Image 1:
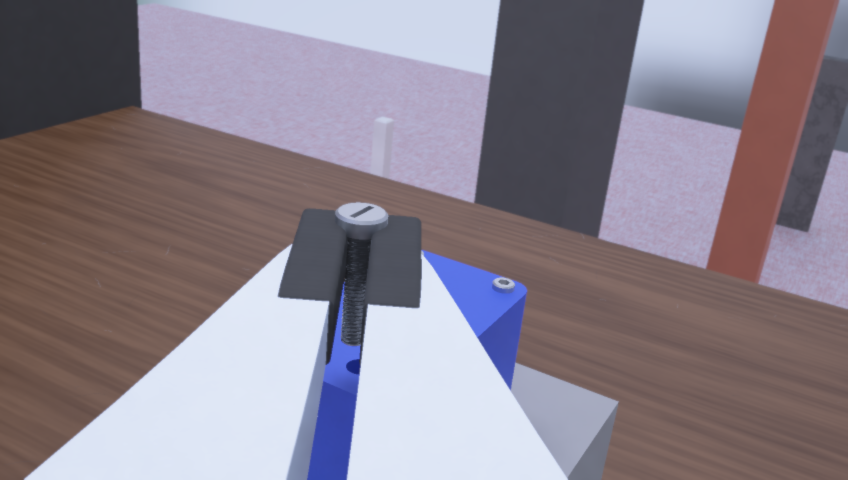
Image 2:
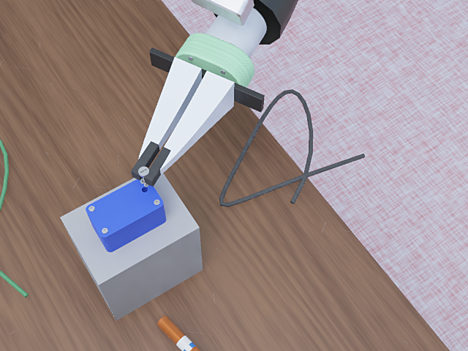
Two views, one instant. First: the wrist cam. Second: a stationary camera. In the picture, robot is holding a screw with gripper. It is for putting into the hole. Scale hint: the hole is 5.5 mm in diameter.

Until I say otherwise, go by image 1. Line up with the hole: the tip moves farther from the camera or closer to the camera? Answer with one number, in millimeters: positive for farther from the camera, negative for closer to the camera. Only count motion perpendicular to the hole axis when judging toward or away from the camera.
2

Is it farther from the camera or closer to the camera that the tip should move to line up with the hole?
farther

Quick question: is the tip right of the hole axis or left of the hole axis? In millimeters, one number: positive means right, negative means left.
-2

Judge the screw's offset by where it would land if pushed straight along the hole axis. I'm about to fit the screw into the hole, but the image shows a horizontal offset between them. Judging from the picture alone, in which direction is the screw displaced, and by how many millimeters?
Left, 2 mm.
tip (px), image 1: [353, 340]
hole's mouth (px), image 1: [359, 366]
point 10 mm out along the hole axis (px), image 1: [363, 322]
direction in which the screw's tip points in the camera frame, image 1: [-0.09, 0.91, 0.40]
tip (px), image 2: [146, 184]
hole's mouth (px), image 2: [144, 189]
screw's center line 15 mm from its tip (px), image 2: [145, 177]
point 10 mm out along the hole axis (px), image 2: [143, 184]
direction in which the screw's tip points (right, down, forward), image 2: [-0.01, 0.47, 0.88]
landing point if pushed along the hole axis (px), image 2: [147, 188]
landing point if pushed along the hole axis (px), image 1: [350, 372]
